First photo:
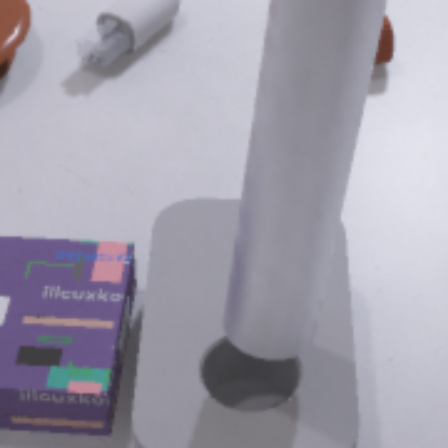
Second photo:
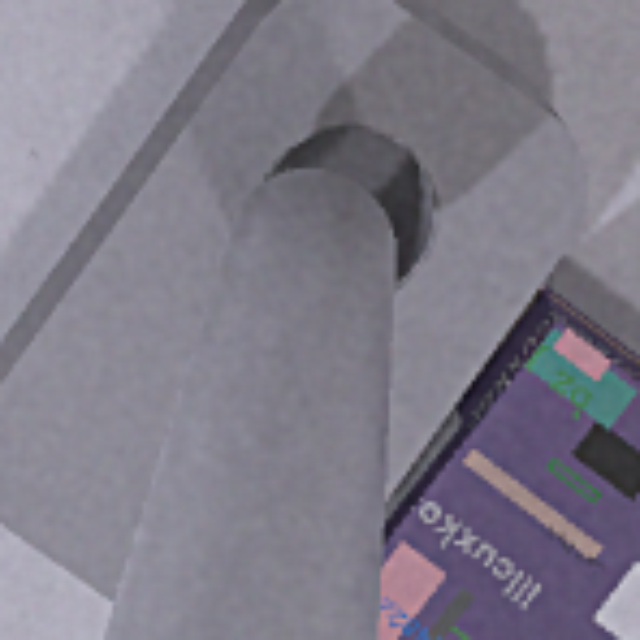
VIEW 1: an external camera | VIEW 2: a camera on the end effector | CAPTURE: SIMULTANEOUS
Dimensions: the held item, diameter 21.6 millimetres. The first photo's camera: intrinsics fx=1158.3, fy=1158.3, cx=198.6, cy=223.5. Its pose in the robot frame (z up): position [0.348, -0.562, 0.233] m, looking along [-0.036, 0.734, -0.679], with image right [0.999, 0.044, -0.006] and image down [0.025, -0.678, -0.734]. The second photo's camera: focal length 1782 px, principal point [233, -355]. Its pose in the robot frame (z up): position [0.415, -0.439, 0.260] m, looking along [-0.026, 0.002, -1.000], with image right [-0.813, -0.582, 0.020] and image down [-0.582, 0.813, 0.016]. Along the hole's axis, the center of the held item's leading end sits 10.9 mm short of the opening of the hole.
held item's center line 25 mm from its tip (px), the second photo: [297, 332]
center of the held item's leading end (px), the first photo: [269, 326]
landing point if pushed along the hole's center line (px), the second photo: [306, 222]
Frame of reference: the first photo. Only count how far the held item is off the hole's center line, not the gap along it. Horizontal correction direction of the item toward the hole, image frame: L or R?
L
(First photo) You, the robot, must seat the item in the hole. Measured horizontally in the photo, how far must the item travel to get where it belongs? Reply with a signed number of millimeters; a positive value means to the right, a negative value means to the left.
-3.8 mm
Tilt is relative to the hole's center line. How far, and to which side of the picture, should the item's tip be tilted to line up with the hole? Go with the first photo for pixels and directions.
5° to the right
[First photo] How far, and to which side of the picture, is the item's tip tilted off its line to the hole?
5° to the left
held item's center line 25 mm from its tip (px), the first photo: [284, 243]
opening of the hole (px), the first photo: [250, 370]
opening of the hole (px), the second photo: [348, 214]
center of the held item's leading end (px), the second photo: [312, 251]
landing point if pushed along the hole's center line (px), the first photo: [267, 357]
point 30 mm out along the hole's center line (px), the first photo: [253, 281]
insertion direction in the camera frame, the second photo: [-0.02, -0.02, 1.00]
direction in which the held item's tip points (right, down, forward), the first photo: [-0.09, 0.78, 0.61]
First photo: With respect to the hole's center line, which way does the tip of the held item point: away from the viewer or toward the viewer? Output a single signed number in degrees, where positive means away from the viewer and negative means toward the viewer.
-5
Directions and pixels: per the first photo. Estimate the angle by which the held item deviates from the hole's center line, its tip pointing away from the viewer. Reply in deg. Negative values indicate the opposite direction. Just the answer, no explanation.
-5
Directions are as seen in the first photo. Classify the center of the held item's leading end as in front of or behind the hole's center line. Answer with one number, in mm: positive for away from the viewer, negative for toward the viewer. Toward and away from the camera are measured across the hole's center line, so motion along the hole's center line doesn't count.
4.2
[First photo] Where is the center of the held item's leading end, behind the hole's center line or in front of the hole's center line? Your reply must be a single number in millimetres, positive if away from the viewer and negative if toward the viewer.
4.2
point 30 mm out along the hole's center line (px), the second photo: [370, 300]
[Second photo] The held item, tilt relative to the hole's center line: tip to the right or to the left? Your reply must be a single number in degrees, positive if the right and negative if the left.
7
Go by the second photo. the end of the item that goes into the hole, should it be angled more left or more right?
left
